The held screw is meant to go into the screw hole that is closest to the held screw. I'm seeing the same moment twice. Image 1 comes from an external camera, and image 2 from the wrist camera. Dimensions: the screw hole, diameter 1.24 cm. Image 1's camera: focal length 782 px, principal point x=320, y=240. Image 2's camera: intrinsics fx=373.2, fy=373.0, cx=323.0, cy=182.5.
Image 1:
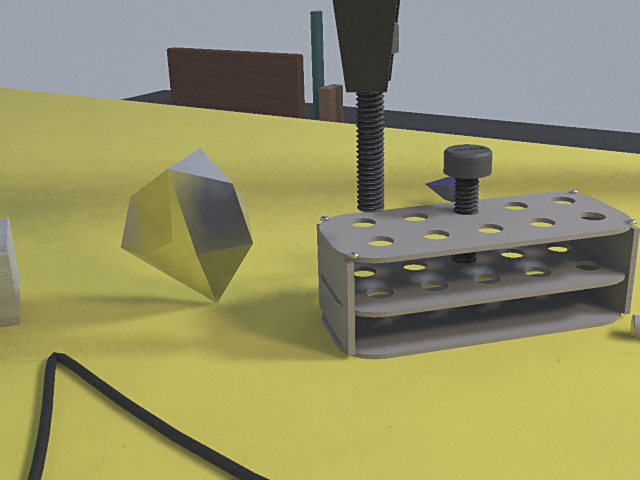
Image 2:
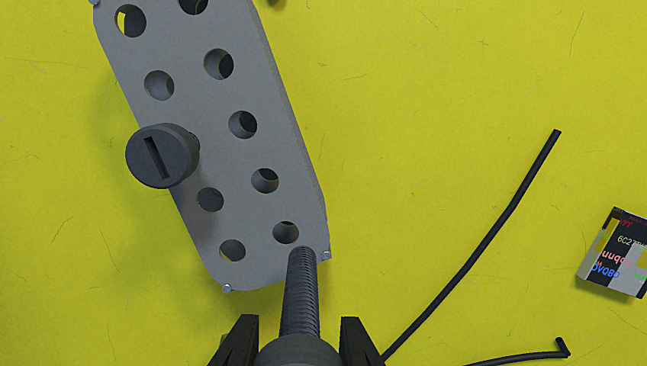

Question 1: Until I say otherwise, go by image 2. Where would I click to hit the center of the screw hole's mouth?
x=285, y=233

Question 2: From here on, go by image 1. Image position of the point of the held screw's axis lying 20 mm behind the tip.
x=370, y=162

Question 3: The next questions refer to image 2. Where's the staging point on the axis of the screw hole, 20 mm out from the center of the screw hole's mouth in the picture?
x=282, y=252

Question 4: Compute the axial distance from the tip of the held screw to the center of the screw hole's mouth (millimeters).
17.6

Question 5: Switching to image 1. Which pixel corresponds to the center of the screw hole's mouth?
x=380, y=240

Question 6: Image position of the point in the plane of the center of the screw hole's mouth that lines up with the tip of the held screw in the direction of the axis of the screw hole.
x=371, y=247

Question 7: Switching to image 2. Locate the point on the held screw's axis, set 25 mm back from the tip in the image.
x=301, y=289

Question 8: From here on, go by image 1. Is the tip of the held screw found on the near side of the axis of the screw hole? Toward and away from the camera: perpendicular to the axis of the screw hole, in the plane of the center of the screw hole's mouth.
Yes

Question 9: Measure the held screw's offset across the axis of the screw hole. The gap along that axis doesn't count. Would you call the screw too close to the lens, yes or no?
Yes

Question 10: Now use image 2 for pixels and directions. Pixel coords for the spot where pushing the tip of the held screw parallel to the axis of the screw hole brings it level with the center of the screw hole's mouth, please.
x=303, y=241

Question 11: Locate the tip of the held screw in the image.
x=302, y=258

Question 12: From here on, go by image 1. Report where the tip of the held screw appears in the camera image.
x=370, y=208
